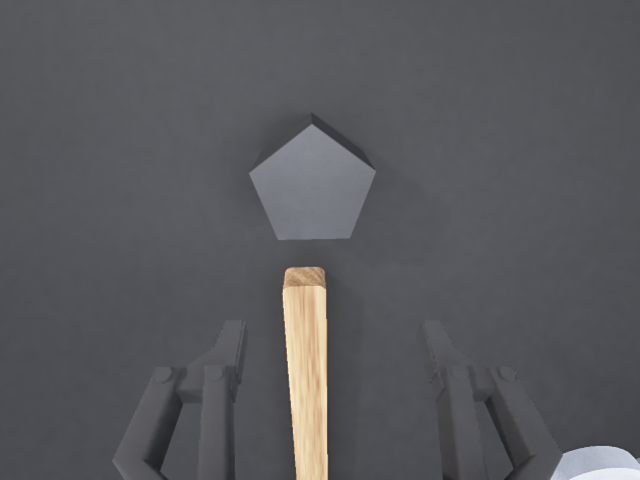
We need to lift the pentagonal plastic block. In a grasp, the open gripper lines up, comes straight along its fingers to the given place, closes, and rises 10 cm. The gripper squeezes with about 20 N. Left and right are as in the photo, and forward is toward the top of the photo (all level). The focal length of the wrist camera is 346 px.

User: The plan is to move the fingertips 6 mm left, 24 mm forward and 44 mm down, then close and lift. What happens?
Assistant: It's held firmly, and lifts cleanly.
